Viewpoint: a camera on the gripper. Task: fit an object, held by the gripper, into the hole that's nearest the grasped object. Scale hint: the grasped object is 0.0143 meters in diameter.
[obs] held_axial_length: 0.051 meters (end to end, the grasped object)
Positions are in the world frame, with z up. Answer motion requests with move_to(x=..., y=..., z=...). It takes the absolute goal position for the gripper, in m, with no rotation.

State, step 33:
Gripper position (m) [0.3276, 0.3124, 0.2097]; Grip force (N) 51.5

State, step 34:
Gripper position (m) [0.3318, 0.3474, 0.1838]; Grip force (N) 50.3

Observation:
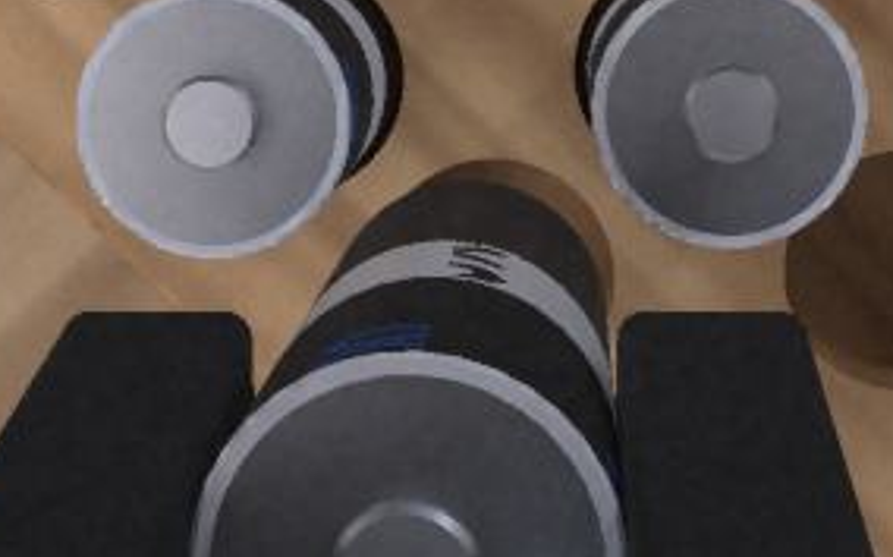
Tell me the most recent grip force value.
50.3 N
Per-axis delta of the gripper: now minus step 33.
[0.0042, 0.0350, -0.0259]
